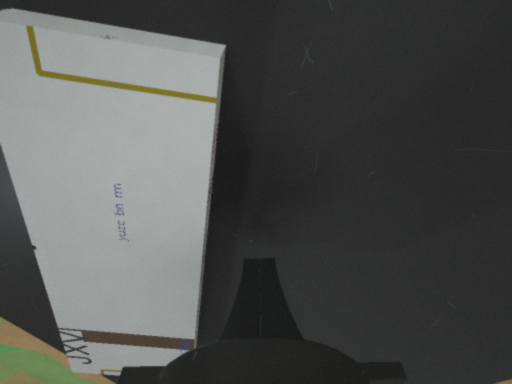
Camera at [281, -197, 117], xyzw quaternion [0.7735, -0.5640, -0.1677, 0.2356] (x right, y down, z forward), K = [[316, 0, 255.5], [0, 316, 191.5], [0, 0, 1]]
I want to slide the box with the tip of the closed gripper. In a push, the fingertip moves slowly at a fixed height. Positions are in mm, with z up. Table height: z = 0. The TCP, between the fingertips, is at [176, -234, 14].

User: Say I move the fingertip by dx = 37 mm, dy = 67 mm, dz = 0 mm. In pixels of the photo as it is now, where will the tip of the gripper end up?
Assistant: [119, 162]

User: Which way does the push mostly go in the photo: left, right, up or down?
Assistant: left

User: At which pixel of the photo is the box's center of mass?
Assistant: [128, 251]

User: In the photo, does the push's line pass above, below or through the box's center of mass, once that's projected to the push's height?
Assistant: Above it

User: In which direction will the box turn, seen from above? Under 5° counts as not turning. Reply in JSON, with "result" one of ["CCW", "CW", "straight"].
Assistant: {"result": "CCW"}
